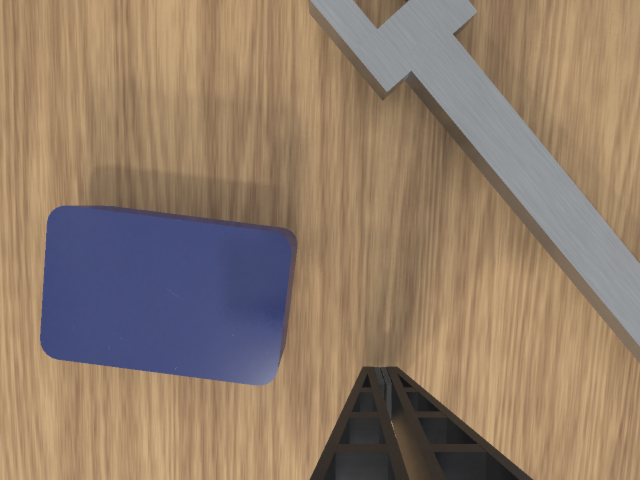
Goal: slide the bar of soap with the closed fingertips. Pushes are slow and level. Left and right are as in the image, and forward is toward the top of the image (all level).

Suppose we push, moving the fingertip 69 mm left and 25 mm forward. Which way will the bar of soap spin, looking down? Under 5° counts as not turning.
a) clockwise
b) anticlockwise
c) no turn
a

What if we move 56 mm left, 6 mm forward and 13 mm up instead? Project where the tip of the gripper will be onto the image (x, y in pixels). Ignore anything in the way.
[237, 381]

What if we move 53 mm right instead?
[509, 385]

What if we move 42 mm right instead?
[483, 384]
